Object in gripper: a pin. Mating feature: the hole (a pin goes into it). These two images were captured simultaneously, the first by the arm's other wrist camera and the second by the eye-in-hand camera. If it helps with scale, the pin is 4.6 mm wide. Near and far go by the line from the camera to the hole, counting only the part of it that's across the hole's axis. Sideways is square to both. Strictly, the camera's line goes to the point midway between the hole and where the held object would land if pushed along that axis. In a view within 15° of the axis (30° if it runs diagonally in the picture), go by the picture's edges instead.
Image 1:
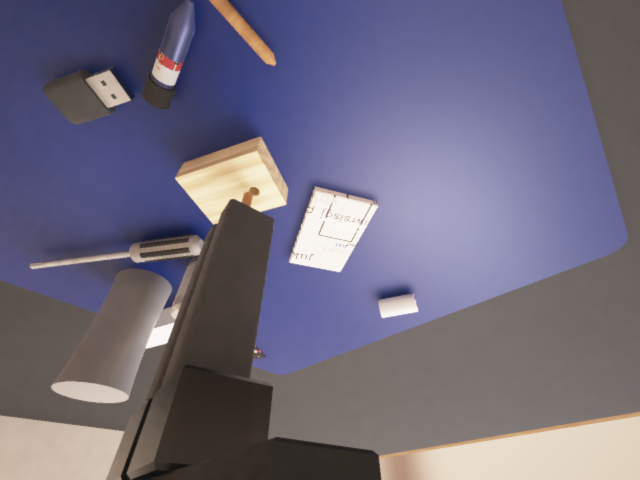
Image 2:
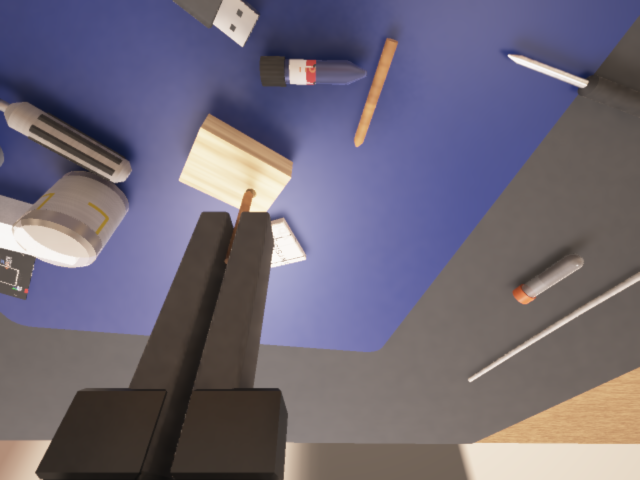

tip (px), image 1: (249, 192)
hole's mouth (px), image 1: (253, 191)
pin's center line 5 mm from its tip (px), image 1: (247, 198)
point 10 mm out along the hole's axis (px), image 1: (250, 204)
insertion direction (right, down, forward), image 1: [0.00, -0.73, 0.69]
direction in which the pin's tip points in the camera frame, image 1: [0.00, -0.73, 0.69]
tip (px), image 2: (249, 192)
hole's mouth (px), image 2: (250, 193)
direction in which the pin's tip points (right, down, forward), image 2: [0.00, -0.73, 0.69]
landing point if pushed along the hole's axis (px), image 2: (249, 189)
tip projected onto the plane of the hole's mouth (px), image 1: (249, 189)

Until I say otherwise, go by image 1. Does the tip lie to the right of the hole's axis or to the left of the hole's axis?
left

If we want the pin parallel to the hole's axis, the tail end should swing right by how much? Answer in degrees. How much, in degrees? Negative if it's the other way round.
0
